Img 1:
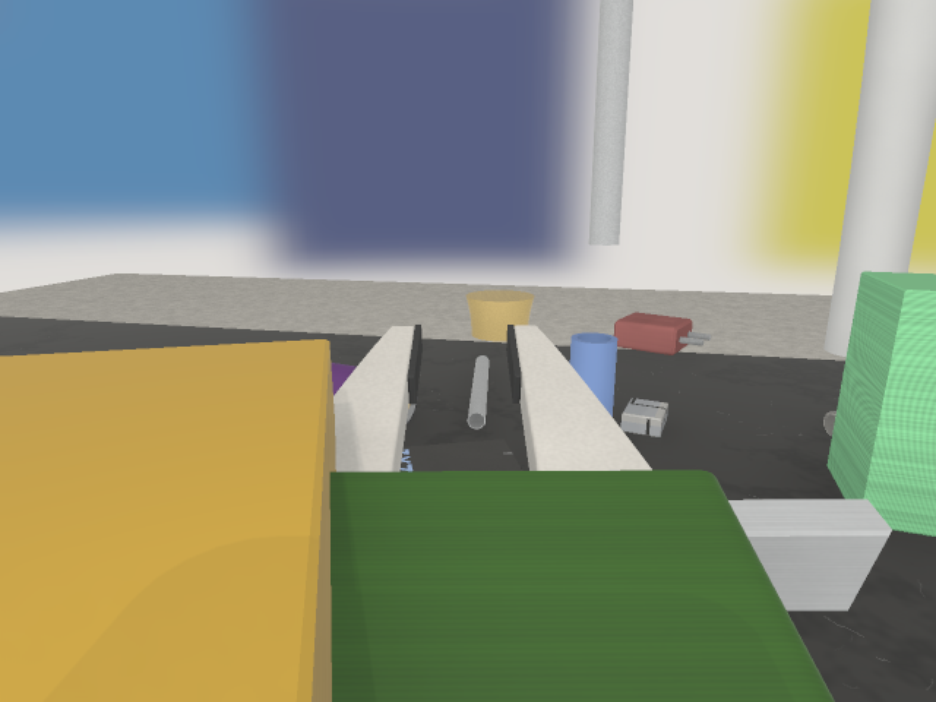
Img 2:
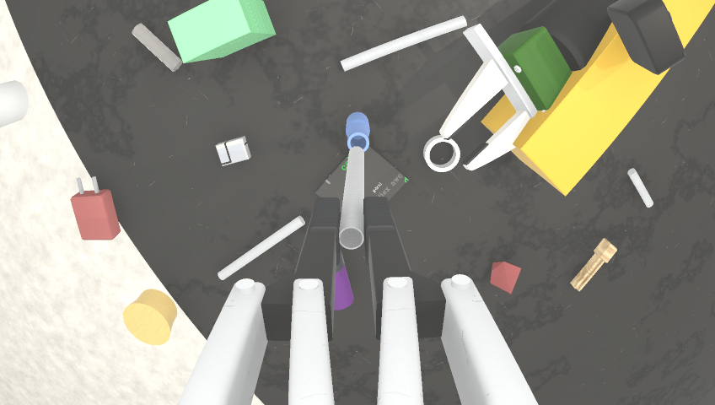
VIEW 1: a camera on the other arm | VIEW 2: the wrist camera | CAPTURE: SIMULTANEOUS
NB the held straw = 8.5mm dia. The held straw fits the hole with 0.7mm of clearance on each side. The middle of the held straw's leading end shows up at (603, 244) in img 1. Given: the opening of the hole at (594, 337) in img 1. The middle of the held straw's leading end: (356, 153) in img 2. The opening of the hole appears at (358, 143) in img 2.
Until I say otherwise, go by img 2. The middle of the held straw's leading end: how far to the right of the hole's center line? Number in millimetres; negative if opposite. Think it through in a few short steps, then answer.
Tip at (356, 153), hole at (358, 143)
Gap along the axis ≈ 27.4 mm
Pushed straight in, it lands at (356, 141)
Its miss has a component of 2.0 px to the left
Scale that way ≈ 1.62 px/mm
Offset = 2.0 / 1.62 = 1.2 mm
Final answer: -1.2

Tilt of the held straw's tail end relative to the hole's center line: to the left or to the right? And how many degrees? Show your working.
Tip at (356, 153)
50 mm back along its center line: (354, 185)
If it were straight, that would be at (357, 183)
The difference has a component of 2.7 px to the left
At about 2.28 px/mm, that's 2.7 / 2.28 = 1.2 mm
Its tail end leans asin(1.2 / 50) = 1° that way, so its tip points to the right
Final answer: 1° left

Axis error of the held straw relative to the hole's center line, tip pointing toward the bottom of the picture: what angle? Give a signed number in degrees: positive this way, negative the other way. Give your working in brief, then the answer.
Tip at (356, 153)
50 mm back along its center line: (354, 185)
If it were straight, that would be at (357, 183)
The difference has a component of 1.9 px toward the bottom of the picture
At about 2.15 px/mm, that's 1.9 / 2.15 = 0.9 mm
Its tail end leans asin(0.9 / 50) = 1° that way, so its tip points toward the top of the picture
Final answer: -1
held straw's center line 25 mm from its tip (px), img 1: (608, 152)
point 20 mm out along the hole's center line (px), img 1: (598, 270)
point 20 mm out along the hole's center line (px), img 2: (358, 151)
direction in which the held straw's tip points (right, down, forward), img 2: [0.02, -0.39, 0.92]
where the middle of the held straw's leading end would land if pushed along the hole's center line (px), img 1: (598, 337)

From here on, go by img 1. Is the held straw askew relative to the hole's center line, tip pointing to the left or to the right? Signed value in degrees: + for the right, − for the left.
0

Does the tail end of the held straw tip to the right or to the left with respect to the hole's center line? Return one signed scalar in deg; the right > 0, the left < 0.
0
